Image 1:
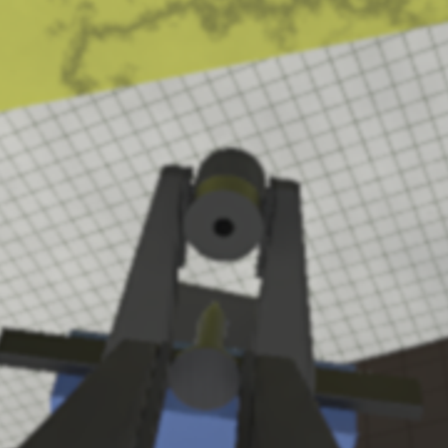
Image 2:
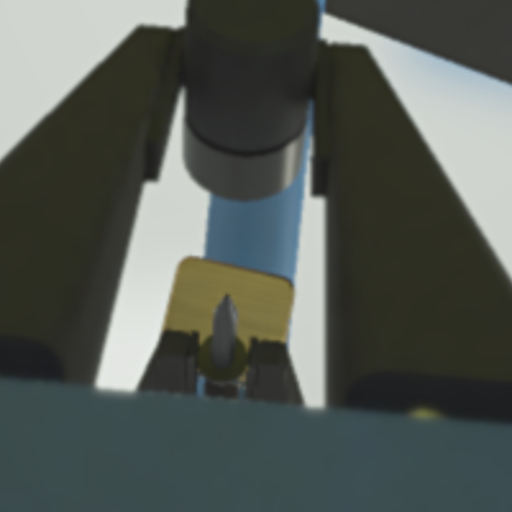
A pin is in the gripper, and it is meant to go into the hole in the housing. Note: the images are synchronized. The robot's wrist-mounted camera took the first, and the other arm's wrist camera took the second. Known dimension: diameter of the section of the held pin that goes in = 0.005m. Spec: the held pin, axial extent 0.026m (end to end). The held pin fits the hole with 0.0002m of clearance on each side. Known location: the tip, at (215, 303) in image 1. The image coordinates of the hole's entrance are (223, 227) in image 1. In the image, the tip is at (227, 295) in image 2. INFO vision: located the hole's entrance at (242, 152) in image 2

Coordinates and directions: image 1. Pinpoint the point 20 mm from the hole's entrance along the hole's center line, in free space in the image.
(217, 266)
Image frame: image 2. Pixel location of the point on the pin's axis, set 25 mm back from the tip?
(222, 356)
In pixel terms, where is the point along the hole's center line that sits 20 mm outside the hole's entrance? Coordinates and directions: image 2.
(236, 232)
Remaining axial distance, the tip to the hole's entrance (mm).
55.0 mm
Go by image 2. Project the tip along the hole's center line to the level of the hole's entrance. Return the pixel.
(241, 99)
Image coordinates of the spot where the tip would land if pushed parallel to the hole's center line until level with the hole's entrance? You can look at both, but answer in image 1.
(233, 184)
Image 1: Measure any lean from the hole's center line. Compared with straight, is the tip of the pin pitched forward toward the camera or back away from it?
The tip is pitched back away from the camera.
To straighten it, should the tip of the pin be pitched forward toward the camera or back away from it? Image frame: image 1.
The tip should be pitched forward toward the camera.
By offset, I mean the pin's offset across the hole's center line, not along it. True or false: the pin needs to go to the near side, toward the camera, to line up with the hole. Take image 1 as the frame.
False
